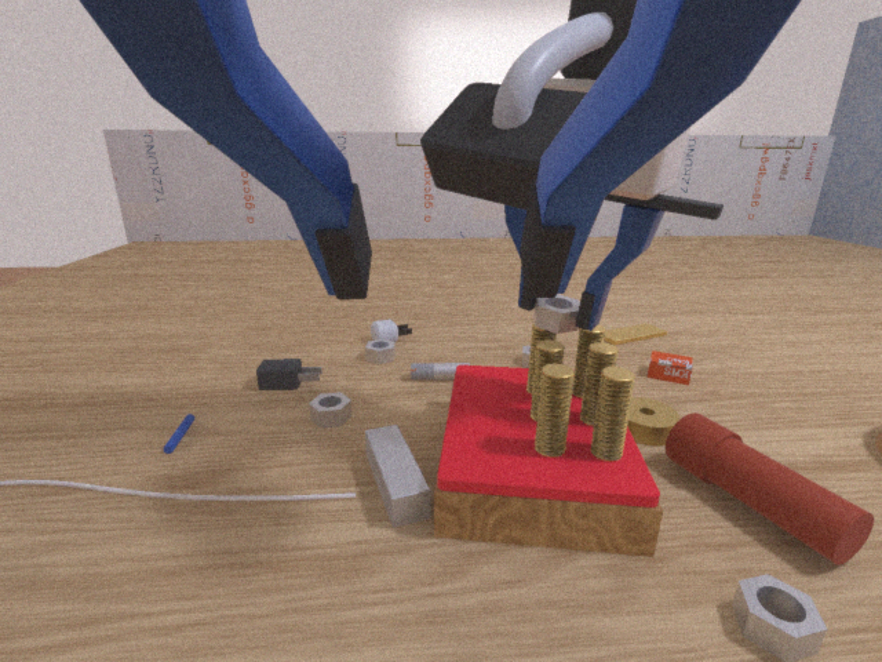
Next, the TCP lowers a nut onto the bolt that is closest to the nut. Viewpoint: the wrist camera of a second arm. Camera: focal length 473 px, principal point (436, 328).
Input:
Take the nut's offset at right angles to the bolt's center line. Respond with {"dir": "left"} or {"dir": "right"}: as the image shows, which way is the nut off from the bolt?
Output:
{"dir": "right"}
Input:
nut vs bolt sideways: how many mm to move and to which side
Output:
6.1 mm, left
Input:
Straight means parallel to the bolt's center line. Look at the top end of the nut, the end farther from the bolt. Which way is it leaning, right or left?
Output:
Right
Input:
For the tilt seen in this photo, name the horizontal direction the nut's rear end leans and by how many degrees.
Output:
Right, 5°
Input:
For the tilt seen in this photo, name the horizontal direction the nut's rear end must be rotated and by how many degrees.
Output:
Left, 5°
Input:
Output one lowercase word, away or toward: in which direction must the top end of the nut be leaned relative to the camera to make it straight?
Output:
away
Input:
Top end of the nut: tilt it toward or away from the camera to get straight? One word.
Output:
away
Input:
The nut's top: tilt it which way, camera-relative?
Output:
Away from the camera.
